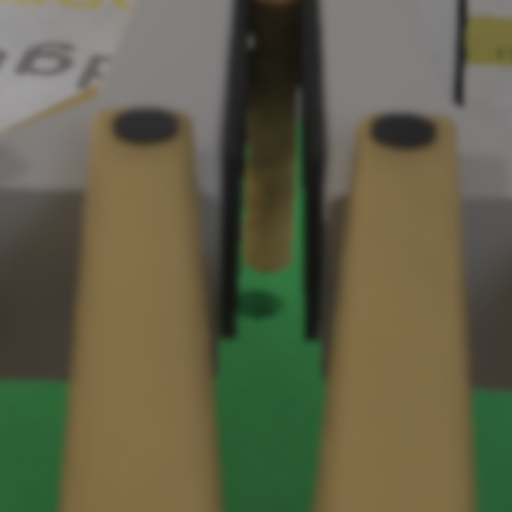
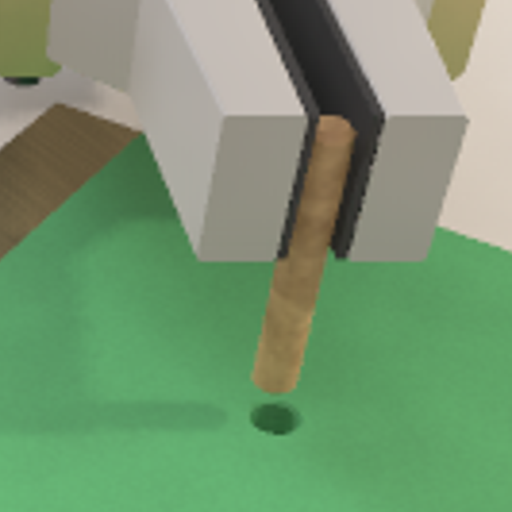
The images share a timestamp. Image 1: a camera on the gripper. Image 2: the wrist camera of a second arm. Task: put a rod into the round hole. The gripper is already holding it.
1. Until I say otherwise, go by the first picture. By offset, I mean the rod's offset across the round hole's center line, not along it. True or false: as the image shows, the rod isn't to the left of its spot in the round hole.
True
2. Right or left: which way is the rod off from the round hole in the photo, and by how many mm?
Right, 1 mm
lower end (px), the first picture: [267, 264]
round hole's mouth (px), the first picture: [256, 301]
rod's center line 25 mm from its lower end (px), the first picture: [276, 34]
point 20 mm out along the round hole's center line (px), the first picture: [259, 123]
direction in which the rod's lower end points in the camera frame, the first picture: [-0.03, 0.92, 0.39]
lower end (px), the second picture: [273, 384]
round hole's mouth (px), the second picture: [274, 416]
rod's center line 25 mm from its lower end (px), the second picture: [320, 172]
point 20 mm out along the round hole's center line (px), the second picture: [314, 258]
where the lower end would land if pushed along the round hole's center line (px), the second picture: [265, 416]
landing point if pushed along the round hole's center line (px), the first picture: [266, 301]
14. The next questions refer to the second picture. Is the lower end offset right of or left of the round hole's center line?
left
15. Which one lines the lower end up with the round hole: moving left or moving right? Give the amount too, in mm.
right, 1 mm
